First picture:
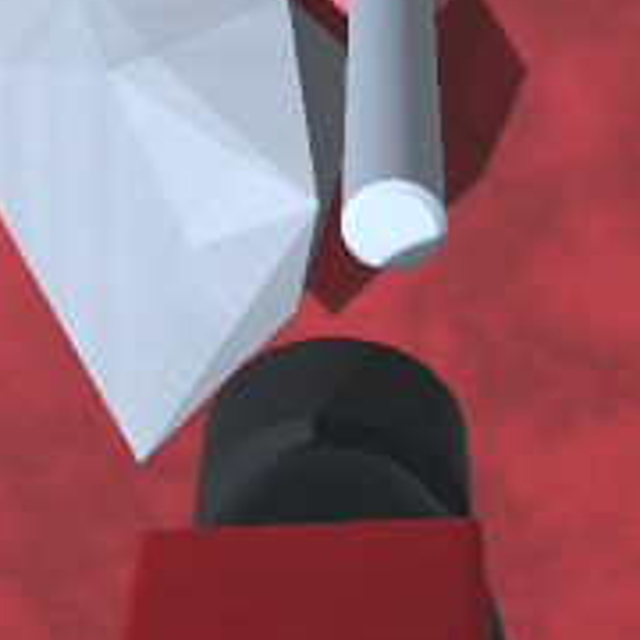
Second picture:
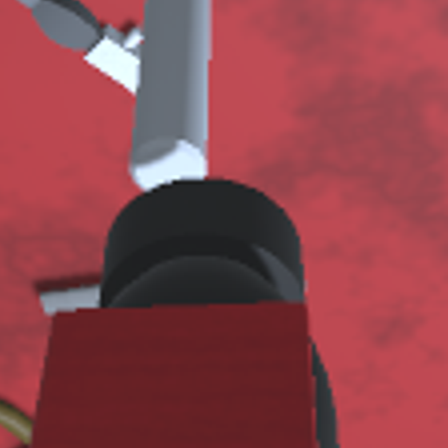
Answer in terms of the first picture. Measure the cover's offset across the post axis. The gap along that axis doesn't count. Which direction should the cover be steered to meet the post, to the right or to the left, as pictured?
It should be steered to the right.
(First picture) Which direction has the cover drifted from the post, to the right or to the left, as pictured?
It has drifted to the left.
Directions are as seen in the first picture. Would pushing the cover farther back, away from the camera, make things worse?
Yes
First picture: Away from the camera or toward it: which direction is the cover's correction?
Toward the camera.
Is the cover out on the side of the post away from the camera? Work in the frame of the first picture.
Yes
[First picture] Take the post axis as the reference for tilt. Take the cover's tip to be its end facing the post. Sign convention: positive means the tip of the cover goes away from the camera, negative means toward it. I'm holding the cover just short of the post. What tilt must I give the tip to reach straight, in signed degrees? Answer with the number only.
3
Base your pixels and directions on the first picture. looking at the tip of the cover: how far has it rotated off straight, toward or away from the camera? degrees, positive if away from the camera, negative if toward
-3°
